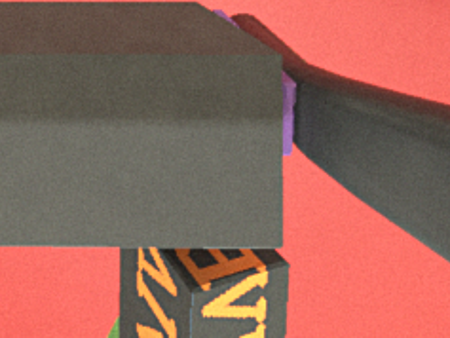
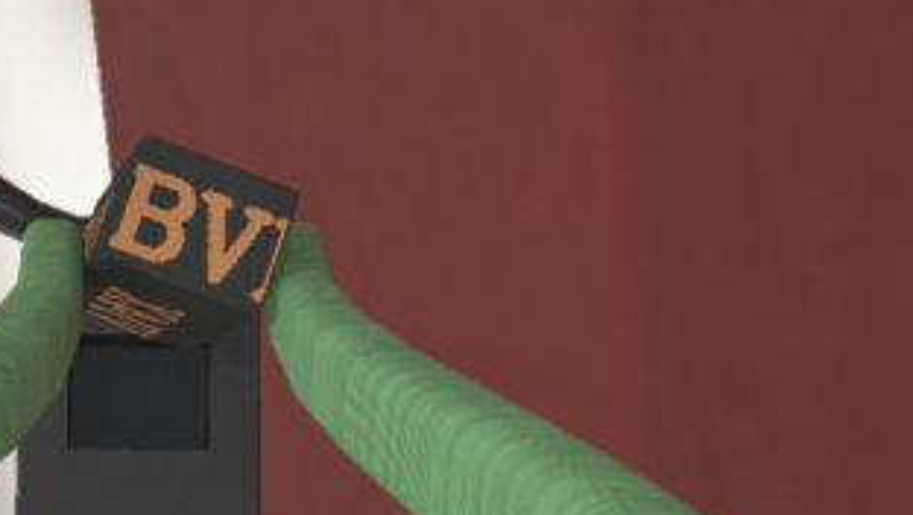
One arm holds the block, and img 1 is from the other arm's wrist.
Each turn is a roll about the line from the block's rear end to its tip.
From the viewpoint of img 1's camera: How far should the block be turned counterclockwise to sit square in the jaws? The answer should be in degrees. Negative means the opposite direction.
-19
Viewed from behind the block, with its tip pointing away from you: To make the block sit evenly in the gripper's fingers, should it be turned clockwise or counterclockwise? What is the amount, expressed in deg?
Counterclockwise, 19°
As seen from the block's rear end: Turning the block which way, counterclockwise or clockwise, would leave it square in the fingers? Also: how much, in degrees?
Counterclockwise, 19°
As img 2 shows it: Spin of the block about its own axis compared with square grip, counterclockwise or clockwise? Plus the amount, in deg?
Clockwise, 19°
